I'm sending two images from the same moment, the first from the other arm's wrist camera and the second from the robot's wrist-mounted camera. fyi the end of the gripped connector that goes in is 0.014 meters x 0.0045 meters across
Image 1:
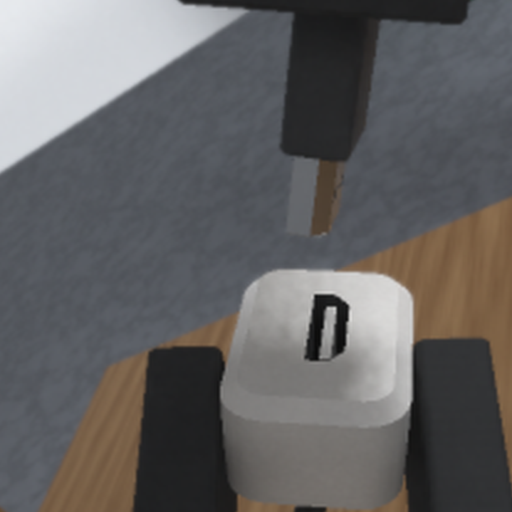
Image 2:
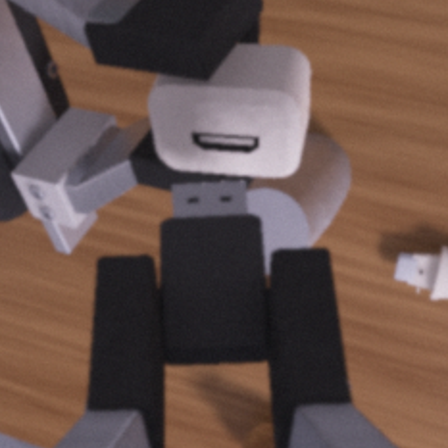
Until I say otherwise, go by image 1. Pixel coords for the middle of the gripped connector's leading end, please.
(314, 220)

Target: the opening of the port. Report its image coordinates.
(328, 326)

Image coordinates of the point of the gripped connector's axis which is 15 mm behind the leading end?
(331, 87)

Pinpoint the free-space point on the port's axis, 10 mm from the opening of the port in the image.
(329, 259)

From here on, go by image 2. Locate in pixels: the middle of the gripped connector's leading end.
(209, 189)

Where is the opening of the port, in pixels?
(225, 143)

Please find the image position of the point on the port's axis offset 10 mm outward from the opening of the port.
(215, 177)

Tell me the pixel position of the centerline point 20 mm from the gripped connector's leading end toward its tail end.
(212, 276)

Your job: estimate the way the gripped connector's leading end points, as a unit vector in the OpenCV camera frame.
[-0.01, -0.87, 0.49]

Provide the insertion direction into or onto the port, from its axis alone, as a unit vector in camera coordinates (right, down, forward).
[0.24, -0.81, 0.53]

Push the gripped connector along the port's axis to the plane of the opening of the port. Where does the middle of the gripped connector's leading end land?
(224, 136)

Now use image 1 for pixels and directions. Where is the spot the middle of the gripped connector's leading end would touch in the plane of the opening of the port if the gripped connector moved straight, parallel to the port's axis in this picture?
(314, 325)

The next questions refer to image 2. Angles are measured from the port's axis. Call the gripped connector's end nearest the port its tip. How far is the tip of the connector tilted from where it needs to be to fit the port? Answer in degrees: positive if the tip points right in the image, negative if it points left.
-15°

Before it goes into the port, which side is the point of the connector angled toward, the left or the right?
It's angled toward the left.

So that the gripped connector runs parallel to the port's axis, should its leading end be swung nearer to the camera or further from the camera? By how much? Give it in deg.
1° further

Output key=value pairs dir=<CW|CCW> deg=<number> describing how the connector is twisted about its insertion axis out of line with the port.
dir=CW deg=4

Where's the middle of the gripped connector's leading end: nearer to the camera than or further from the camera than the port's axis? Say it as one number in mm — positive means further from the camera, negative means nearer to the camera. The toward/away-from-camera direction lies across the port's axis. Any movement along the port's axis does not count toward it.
-2

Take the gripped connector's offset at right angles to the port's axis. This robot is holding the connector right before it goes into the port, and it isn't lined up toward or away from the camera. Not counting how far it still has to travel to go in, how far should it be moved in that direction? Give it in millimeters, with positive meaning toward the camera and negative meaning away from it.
-2 mm
